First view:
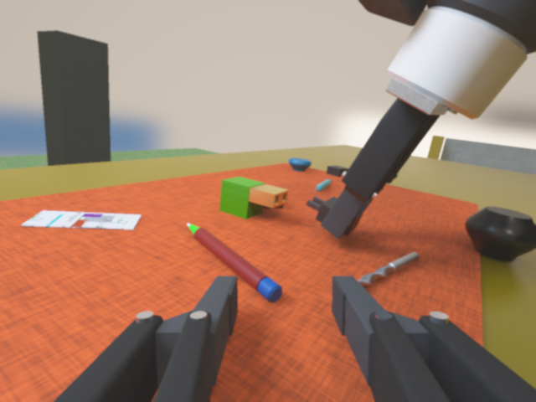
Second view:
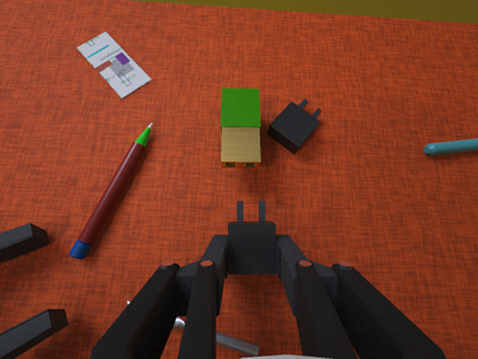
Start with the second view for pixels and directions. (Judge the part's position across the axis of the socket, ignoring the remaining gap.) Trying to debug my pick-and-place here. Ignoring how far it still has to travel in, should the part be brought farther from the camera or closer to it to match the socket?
Farther

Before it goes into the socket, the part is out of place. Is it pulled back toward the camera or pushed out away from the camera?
Pulled back

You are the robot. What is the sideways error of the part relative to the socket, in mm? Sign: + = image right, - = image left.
+5.7 mm

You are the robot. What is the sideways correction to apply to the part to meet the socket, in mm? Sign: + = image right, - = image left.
-5.7 mm

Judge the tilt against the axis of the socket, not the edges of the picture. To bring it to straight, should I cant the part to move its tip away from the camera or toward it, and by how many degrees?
Tip away from the camera, 12.3°

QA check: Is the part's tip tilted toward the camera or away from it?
The tip is tilted 12.3° toward the camera.

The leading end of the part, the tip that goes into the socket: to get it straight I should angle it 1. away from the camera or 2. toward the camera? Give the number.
1
